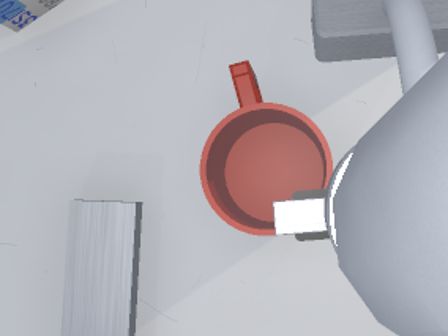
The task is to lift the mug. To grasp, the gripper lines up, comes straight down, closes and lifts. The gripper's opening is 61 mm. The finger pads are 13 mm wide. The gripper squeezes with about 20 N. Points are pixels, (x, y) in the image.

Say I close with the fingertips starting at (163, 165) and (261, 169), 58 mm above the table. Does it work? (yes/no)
yes
